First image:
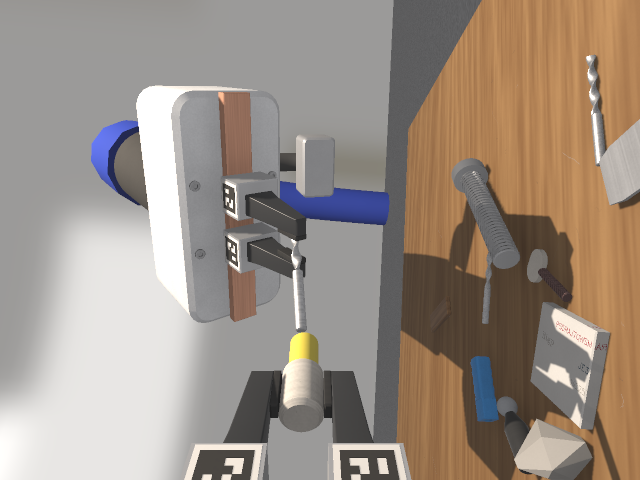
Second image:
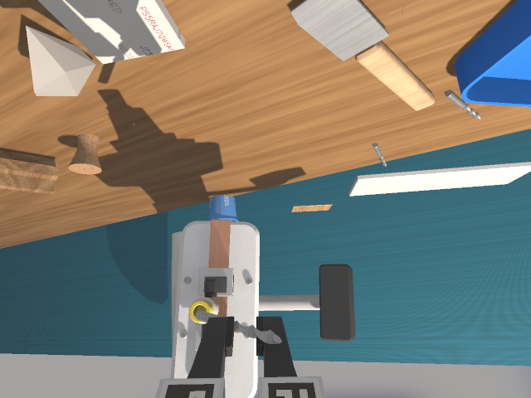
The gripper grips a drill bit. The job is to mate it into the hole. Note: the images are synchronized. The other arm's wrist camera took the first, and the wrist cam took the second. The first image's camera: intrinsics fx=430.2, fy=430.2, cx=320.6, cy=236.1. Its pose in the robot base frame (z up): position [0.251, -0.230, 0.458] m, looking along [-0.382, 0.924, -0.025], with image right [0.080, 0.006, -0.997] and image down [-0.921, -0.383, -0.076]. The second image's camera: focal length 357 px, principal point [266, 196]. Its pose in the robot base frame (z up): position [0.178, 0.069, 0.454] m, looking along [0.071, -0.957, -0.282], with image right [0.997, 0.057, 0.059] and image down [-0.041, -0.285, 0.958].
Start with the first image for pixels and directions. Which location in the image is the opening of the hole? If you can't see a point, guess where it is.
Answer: [304, 343]
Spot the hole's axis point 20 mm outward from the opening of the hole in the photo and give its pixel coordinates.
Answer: [305, 312]
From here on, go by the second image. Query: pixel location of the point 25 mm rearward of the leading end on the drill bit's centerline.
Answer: [228, 324]
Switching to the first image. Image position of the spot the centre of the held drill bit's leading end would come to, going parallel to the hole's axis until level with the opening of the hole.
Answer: [300, 341]
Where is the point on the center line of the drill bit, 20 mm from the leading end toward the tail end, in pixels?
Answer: [298, 282]
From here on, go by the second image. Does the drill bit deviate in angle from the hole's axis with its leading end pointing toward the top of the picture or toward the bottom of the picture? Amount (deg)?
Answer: Up, 5°
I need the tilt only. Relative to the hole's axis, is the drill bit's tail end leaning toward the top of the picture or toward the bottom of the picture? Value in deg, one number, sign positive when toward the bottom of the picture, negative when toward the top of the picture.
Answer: 5
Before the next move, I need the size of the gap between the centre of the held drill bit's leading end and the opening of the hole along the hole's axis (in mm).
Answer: 6.5 mm
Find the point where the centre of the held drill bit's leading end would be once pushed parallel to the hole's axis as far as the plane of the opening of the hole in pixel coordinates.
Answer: [201, 314]
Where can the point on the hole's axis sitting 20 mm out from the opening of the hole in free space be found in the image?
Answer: [193, 313]
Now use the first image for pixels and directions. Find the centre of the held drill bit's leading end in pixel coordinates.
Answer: [301, 330]
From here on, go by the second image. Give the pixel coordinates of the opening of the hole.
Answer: [199, 311]
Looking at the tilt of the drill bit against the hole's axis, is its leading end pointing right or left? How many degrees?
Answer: Left, 33°
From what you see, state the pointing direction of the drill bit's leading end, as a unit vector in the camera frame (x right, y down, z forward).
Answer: [-0.59, 0.13, 0.80]
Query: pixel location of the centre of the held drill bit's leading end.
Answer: [199, 315]
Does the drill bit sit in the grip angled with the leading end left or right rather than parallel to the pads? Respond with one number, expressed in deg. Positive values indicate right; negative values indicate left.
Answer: -34
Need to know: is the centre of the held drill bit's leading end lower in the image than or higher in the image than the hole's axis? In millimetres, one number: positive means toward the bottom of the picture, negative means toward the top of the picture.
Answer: 1.3
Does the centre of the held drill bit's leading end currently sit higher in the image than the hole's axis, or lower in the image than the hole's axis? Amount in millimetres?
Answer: Lower, 1.3 mm
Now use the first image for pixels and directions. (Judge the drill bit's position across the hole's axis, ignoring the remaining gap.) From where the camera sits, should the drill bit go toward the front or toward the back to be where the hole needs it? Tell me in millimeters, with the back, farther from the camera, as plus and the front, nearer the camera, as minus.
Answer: +0.7 mm
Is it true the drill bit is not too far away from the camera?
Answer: Yes
